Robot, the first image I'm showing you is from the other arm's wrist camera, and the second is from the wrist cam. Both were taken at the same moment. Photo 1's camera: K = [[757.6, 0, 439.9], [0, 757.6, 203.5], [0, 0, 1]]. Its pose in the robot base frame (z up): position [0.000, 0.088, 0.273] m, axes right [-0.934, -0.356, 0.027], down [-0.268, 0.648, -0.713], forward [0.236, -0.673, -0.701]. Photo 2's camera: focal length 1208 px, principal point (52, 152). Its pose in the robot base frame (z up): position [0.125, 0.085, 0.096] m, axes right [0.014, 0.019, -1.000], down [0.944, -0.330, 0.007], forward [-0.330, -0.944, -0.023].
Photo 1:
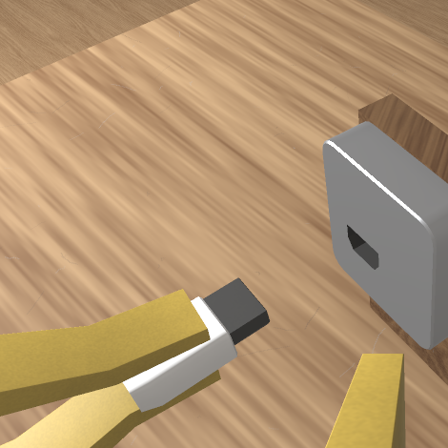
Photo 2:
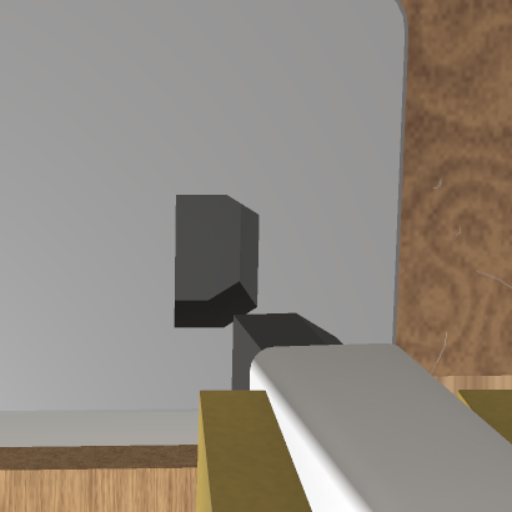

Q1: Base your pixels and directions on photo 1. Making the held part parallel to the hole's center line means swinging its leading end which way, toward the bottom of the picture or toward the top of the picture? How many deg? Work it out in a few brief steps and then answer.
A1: Leading end at (255, 302)
30 mm back along its center line: (173, 354)
If it were straight, that would be at (172, 351)
The difference has a component of 2.9 px toward the bottom of the picture
At about 3.16 px/mm, that's 2.9 / 3.16 = 0.9 mm
Its back end leans asin(0.9 / 30) = 2° that way, so its leading end points toward the top of the picture
Answer: down, 2 degrees
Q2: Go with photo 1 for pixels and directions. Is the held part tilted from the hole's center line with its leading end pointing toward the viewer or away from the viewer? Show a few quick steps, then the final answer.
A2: If it were straight, the held part would be seen about 77° from end-on
It's seen about 80° from end-on
Its back end leans 80 - 77 = 3° away from the viewer, so its leading end points toward the viewer
Answer: toward
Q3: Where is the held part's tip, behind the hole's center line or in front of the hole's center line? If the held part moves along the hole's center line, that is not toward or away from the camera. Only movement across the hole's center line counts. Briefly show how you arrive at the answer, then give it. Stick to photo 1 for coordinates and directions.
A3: Photo 1: leading end at (255, 302), hole at (363, 249)
Photo 2: leading end at (282, 397), hole at (216, 261)
Let g be the gap along the axis, d the offset away from photo 1's camera, and s the offset downward in photo 1
s ≈ -2.9 mm
In photo 1 it looks 39.7 mm out along the axis: 0.93 g + 0.38 d = 39.7
In photo 2 it looks 15.0 mm out along the axis: 0.29 g + 0.9 d - 0.32 s = 15.0
Solving: g = 41.8 mm, d = 2.2 mm
Answer: behind
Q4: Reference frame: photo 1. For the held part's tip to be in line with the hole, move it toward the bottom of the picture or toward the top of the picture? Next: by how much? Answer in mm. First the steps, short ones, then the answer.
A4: Leading end at (255, 302), hole at (363, 249)
Gap along the axis ≈ 41.9 mm
Pushed straight in, it lands at (357, 243)
Its miss has a component of 7.9 px toward the top of the picture
Scale that way ≈ 2.78 px/mm
Offset = 7.9 / 2.78 = 2.8 mm
Answer: down, 2.8 mm
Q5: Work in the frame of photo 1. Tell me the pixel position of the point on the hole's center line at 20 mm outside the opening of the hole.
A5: (316, 276)
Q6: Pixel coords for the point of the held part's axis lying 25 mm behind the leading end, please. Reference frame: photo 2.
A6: (367, 508)
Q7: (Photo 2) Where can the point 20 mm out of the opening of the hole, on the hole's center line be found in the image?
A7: (243, 302)
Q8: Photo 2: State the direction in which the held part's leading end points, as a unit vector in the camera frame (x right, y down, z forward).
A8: [-0.09, -0.16, 0.98]
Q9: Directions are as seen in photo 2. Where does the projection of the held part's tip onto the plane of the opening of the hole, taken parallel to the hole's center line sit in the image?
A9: (216, 287)
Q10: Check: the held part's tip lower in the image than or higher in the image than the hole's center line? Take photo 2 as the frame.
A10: lower
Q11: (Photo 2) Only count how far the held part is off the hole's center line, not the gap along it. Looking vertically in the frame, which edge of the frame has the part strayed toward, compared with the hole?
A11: The bottom edge
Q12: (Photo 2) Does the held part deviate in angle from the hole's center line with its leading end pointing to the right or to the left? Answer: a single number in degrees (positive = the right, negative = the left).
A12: -4
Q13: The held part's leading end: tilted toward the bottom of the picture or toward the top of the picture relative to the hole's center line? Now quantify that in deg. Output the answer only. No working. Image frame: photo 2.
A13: up, 1 degree
